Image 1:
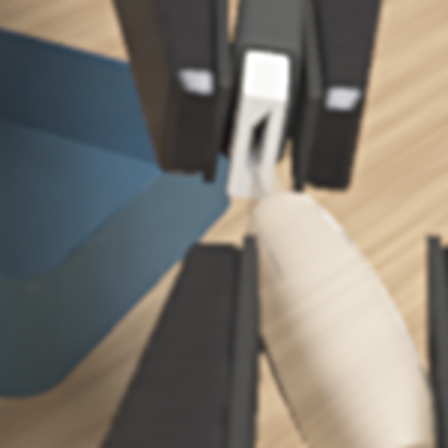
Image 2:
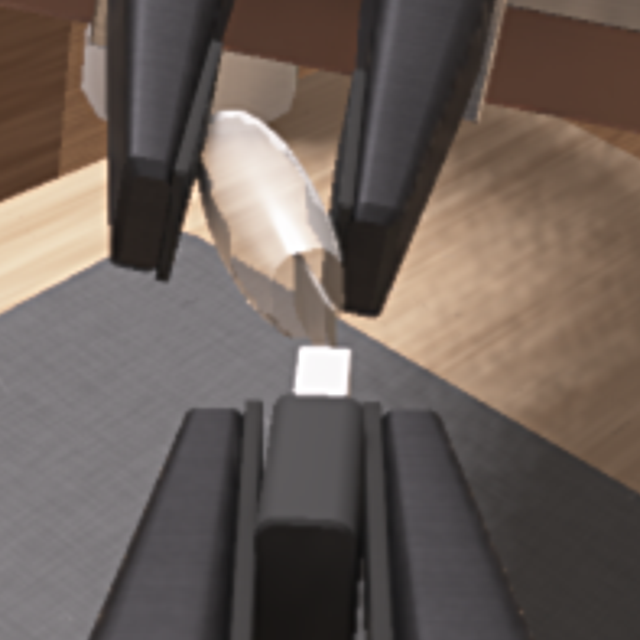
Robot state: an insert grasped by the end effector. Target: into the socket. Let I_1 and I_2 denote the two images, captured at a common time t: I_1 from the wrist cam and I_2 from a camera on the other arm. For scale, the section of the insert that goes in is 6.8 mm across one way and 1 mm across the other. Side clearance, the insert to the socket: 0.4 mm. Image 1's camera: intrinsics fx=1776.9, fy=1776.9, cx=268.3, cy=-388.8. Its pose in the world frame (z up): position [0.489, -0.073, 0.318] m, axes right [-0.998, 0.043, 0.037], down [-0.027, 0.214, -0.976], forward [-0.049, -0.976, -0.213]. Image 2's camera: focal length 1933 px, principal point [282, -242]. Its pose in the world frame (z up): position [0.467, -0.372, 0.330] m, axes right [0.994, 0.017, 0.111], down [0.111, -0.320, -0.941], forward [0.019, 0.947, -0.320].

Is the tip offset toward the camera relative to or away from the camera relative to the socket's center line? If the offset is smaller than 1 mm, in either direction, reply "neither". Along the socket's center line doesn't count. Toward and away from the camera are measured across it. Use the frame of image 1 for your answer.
Toward

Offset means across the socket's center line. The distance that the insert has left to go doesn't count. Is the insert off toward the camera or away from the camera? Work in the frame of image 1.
toward the camera

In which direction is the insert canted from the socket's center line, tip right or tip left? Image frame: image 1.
Left

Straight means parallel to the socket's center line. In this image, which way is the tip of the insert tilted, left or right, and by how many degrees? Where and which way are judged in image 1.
Left, 20 degrees

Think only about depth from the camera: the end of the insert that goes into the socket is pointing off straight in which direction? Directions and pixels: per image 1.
Toward the camera

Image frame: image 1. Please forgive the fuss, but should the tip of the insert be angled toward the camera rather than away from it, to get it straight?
No

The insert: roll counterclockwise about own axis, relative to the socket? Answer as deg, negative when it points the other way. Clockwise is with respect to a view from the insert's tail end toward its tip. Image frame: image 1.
-2

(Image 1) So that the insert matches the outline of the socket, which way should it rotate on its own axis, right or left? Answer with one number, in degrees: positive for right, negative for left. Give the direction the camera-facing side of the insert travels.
-2
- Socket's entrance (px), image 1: [256, 147]
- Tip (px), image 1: [255, 186]
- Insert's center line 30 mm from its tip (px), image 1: [367, 411]
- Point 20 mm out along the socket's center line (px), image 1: [248, 268]
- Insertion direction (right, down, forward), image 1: [0.03, -0.25, 0.97]
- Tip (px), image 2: [331, 335]
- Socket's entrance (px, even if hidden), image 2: [324, 409]
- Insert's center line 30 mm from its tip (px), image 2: [245, 184]
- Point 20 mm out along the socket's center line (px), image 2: [338, 282]
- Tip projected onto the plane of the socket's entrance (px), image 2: [324, 395]
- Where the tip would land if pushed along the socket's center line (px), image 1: [258, 135]
